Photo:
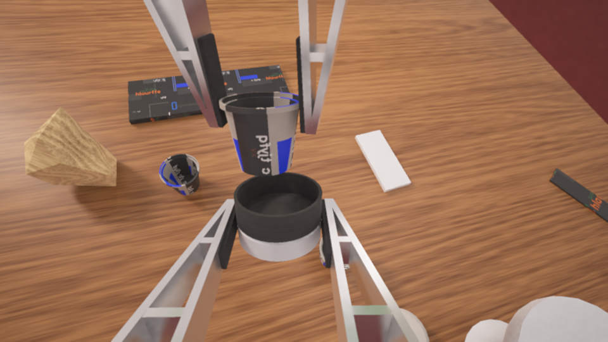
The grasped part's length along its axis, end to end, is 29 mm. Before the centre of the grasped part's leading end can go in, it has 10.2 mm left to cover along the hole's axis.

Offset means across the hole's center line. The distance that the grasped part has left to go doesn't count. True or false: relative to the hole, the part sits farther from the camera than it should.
True
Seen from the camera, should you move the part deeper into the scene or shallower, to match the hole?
Shallower
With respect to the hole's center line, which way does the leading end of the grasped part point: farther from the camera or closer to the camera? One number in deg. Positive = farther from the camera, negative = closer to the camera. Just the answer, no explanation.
-0.1
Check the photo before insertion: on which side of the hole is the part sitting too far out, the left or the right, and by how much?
The left, 5 mm
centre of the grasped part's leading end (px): (266, 164)
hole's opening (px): (278, 191)
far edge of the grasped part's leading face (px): (266, 154)
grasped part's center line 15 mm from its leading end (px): (264, 132)
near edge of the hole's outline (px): (280, 214)
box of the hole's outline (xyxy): [236, 173, 319, 214]
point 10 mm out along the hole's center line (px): (277, 170)
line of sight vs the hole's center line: 59.8°
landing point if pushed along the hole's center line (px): (267, 184)
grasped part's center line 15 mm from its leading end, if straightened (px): (264, 132)
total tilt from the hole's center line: 0.1°
